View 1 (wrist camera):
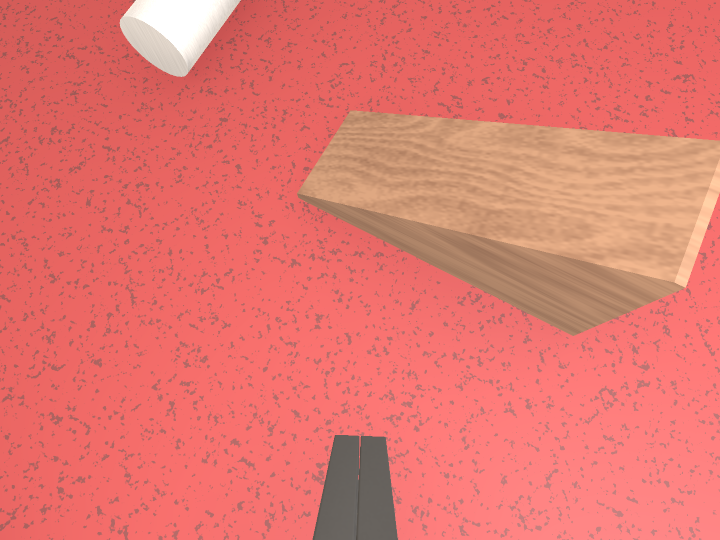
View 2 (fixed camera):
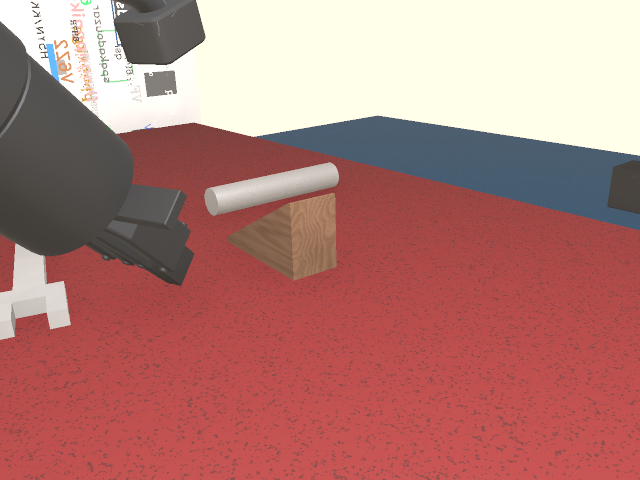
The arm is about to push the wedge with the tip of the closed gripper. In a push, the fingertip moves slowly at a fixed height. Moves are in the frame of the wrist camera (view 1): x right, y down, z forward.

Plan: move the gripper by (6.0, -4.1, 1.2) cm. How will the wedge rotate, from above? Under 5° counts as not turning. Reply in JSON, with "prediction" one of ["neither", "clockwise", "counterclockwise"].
{"prediction": "counterclockwise"}
